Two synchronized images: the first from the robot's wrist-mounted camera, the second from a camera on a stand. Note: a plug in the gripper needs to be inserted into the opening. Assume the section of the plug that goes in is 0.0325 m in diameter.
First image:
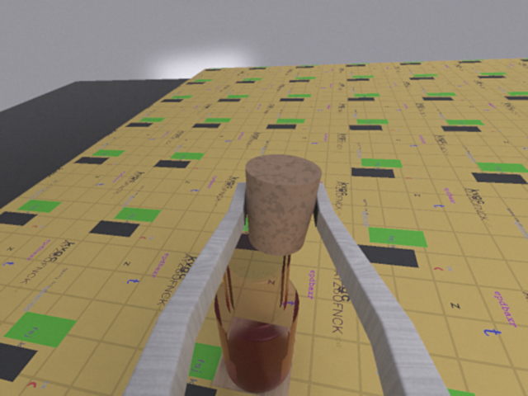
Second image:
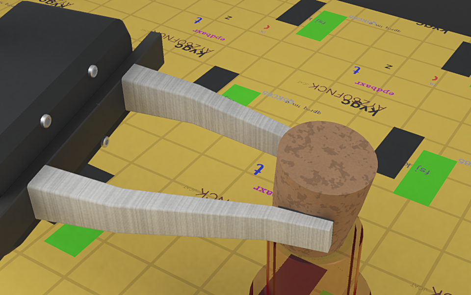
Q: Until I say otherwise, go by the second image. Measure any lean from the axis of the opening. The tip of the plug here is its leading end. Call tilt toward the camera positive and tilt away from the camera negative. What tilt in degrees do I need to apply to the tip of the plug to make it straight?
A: +5.3°

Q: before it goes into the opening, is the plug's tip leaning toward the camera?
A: no

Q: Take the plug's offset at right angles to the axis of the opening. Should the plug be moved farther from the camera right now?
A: Yes

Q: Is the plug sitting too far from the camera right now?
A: No

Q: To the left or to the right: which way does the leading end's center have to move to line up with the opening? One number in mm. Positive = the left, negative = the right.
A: -2.3

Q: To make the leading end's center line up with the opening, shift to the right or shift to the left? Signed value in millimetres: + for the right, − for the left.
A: 2.3

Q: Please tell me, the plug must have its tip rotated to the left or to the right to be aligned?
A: To the right.

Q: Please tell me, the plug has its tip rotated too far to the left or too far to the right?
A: Too far to the left.
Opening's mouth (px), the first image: (255, 253)
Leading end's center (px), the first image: (276, 237)
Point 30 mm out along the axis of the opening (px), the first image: (254, 211)
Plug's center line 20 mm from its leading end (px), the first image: (279, 204)
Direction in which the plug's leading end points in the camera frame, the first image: [-0.06, 0.87, 0.49]
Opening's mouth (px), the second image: (315, 228)
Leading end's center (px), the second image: (309, 226)
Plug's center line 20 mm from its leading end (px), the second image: (318, 192)
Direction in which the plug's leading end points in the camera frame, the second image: [-0.09, 0.69, 0.72]
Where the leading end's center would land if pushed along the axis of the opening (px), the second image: (307, 248)
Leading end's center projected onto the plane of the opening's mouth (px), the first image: (276, 253)

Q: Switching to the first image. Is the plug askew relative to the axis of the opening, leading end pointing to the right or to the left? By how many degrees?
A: 3.4 deg left

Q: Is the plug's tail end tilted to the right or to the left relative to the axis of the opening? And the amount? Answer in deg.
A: 3.4 deg right

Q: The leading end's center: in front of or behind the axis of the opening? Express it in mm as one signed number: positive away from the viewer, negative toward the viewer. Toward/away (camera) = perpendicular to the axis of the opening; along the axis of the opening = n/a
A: 0.3

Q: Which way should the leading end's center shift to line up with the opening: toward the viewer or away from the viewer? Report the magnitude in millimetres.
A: 0.3 mm toward
